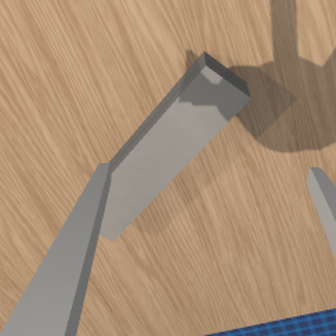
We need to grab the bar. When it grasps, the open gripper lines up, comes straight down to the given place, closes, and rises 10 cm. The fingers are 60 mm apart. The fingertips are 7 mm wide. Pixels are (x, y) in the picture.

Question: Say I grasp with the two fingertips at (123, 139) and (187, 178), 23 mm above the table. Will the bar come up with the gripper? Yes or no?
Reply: Yes
